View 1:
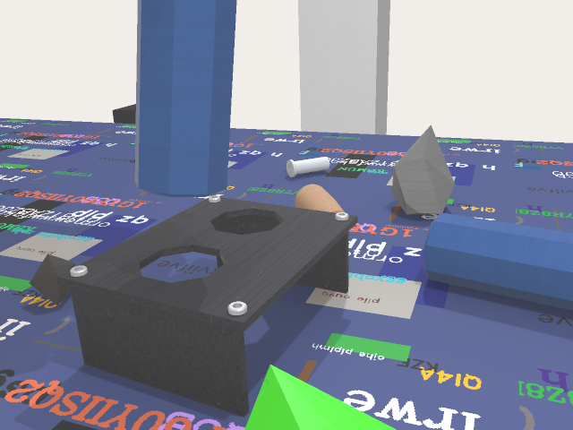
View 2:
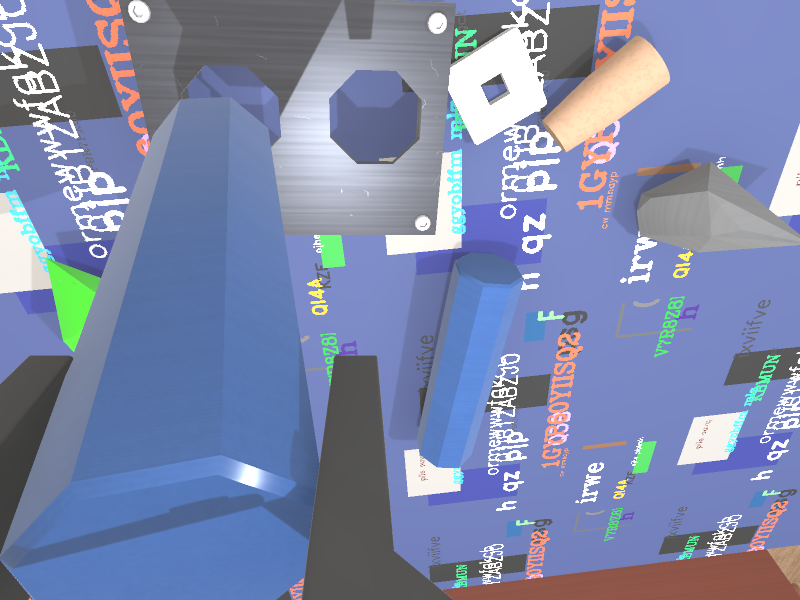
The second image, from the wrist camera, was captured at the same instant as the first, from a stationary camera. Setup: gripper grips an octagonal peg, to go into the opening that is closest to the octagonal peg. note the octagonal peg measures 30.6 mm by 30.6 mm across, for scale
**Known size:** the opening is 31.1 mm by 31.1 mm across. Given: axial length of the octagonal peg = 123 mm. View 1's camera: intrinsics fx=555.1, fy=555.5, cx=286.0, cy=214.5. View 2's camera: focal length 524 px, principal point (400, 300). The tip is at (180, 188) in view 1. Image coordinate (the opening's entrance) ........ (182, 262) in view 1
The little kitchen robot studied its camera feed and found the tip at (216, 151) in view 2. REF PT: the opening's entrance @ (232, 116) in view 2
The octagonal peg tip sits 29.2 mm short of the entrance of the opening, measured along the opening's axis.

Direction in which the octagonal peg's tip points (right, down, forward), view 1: [-0.08, 0.97, 0.23]
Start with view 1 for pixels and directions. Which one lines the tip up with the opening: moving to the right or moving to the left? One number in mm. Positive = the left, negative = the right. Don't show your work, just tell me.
2.0
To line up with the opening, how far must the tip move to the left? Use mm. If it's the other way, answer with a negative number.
2.0
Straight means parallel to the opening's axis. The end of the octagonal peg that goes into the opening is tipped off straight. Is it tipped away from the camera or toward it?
toward
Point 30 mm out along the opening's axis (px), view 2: (213, 144)
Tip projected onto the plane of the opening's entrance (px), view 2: (233, 123)
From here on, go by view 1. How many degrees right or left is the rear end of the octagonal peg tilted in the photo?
8° right.
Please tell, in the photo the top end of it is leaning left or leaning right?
right
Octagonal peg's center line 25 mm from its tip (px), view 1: (182, 118)
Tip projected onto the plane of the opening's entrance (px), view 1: (188, 263)
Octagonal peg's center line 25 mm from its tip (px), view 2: (213, 187)
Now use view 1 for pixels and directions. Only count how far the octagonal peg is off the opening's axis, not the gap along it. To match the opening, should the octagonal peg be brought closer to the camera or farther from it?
Farther
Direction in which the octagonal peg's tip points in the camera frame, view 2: [-0.25, -0.58, 0.78]
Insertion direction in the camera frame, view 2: [-0.09, -0.55, 0.83]
